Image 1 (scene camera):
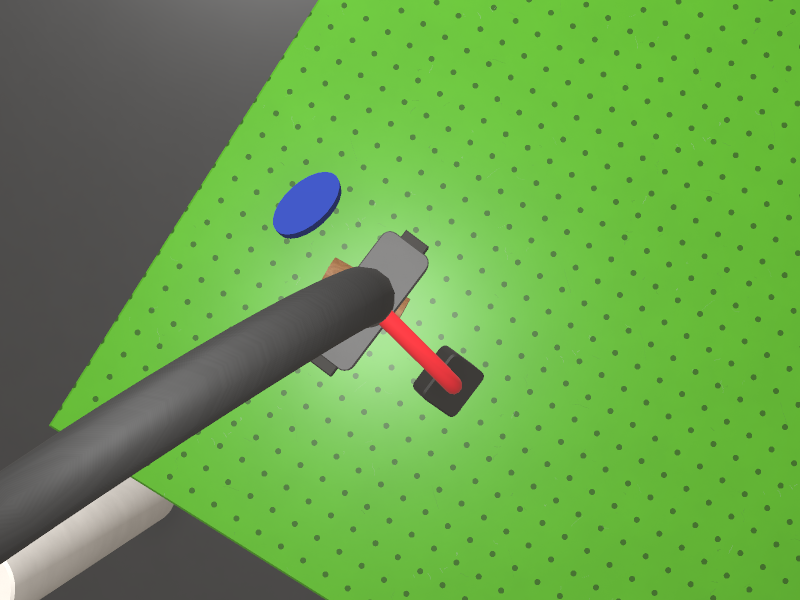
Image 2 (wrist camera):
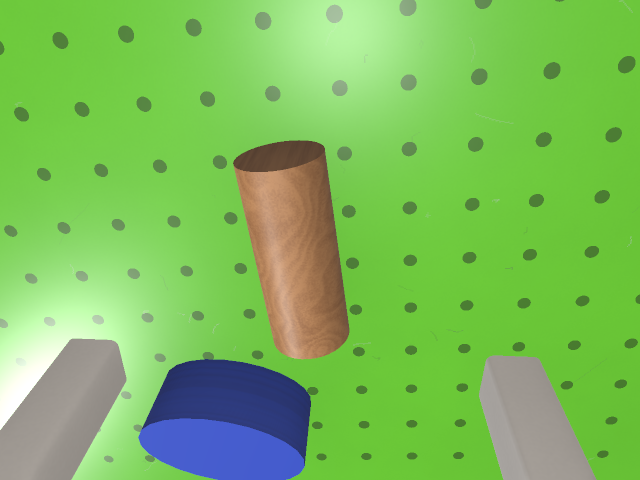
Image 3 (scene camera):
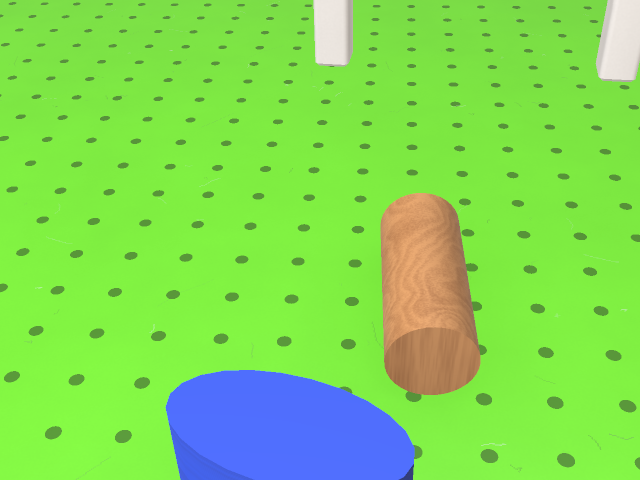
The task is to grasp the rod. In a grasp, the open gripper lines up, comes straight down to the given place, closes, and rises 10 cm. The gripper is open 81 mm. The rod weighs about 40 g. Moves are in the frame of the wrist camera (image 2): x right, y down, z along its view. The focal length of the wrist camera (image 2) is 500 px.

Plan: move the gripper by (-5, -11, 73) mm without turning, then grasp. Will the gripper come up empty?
Yes.

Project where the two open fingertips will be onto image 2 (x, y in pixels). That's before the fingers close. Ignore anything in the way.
(186, 283) and (403, 290)

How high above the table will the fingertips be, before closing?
30 mm

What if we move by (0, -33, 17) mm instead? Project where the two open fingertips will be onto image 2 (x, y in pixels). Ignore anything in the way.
(149, 219) and (459, 227)

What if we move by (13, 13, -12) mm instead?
(162, 437) and (563, 457)
